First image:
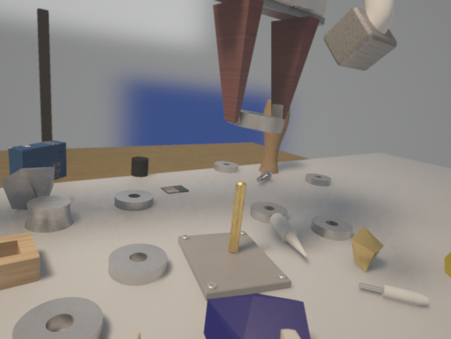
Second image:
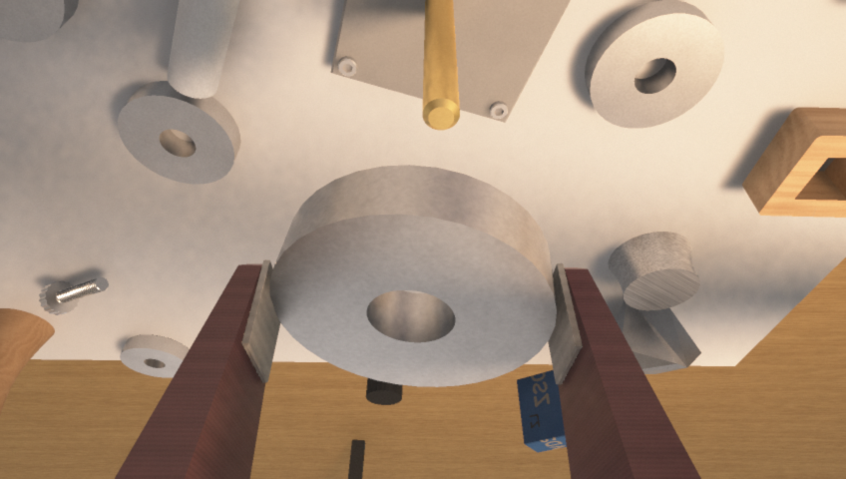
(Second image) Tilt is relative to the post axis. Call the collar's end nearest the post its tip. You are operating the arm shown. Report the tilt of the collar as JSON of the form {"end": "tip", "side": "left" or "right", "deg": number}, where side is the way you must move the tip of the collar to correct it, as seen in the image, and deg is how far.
{"end": "tip", "side": "left", "deg": 4}
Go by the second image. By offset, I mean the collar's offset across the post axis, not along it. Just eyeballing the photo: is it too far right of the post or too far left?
It's too far left.
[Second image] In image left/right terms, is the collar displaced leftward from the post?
Yes
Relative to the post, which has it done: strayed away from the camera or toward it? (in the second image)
toward
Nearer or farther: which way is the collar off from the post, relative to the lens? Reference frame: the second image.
Nearer
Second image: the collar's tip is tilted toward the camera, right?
no
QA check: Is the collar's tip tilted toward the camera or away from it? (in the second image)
The tip is tilted 3° away from the camera.
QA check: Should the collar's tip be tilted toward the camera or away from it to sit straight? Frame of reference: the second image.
The tip should be tilted 3° toward the camera.
